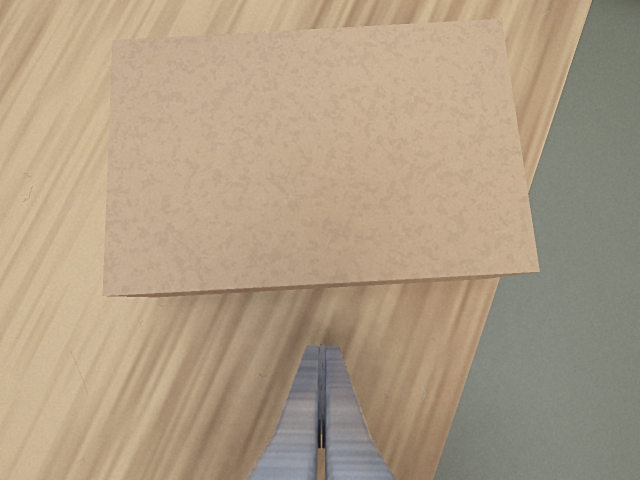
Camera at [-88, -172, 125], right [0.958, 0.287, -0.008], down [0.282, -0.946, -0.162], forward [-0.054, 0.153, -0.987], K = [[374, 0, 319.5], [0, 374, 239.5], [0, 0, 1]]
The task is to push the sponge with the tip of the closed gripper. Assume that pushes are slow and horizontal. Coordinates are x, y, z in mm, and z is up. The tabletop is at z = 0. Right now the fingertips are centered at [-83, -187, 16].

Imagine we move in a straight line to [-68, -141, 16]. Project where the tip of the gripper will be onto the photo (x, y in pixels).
[418, 218]

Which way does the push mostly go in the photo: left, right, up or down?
up

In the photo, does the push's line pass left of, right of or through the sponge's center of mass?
Right of it

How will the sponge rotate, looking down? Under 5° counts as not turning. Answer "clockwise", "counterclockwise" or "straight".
counterclockwise

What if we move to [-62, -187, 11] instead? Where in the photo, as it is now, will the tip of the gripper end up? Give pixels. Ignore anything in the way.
[392, 378]

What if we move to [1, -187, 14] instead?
[618, 450]

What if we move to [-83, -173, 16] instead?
[337, 307]

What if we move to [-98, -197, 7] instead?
[267, 371]
